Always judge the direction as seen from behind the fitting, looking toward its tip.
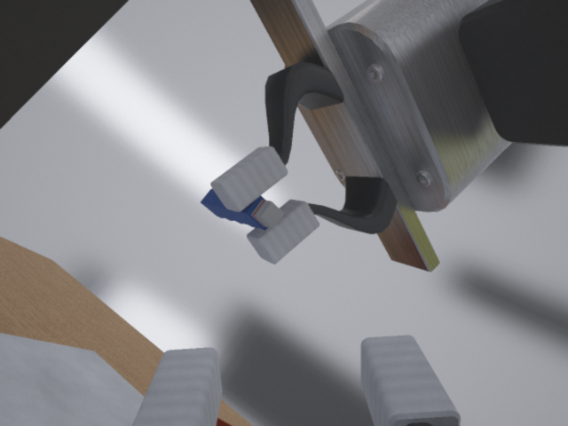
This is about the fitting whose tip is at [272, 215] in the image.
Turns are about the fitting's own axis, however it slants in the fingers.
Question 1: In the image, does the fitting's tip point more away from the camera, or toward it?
toward
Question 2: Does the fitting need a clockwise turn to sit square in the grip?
no
